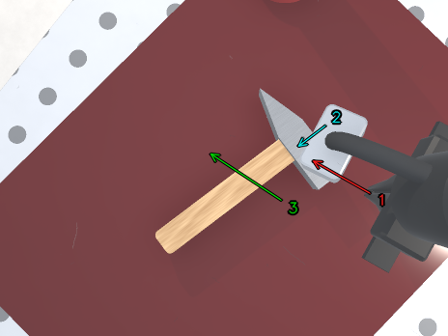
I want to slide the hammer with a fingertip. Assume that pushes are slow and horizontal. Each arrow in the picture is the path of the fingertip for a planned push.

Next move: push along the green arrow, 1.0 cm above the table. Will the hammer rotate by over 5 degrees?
Yes.
